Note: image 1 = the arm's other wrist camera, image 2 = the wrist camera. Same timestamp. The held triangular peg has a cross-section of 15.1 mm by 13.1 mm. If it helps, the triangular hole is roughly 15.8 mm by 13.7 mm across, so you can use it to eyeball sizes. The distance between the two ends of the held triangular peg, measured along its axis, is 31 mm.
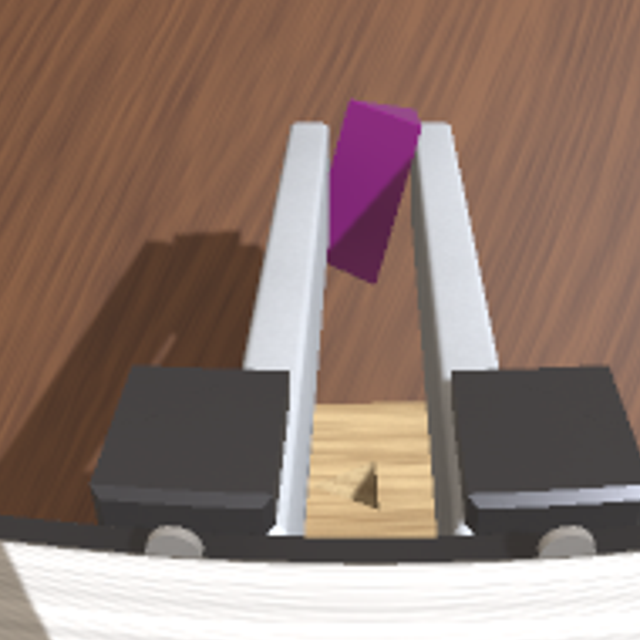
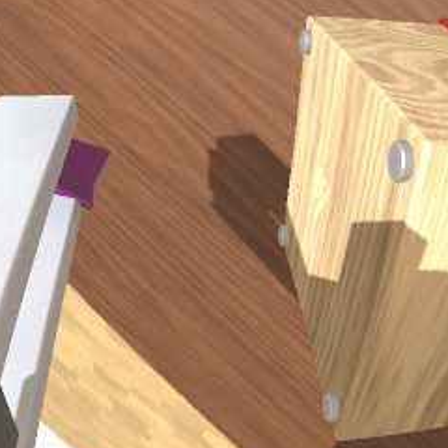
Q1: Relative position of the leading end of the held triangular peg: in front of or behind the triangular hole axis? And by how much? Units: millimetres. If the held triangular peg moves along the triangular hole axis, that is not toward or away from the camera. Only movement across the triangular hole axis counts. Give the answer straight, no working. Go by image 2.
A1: behind, 4 mm
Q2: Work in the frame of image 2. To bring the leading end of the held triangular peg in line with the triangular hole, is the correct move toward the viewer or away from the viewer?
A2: toward
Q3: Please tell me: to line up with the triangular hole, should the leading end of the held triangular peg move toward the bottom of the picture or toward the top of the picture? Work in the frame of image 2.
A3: down
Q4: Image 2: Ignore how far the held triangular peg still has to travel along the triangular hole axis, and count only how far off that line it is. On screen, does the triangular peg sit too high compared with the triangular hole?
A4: Yes
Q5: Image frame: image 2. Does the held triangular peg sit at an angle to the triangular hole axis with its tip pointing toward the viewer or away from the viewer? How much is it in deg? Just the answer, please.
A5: away, 1°
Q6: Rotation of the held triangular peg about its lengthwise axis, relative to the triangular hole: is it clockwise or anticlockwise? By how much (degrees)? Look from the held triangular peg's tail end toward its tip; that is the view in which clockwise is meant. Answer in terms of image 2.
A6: clockwise, 2°
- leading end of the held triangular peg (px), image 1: (351,266)
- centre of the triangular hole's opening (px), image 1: (355,484)
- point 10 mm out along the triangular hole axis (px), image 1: (354,449)
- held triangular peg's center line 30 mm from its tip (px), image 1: (395,115)
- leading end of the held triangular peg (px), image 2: (99,181)
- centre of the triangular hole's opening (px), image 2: (319,189)
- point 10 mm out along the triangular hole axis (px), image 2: (278,190)
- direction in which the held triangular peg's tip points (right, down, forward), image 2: [0.95, 0.31, 0.00]
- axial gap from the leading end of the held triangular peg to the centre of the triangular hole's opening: 51 mm
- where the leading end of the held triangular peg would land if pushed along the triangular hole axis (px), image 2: (315,181)
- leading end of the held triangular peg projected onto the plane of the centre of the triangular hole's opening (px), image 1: (353,471)
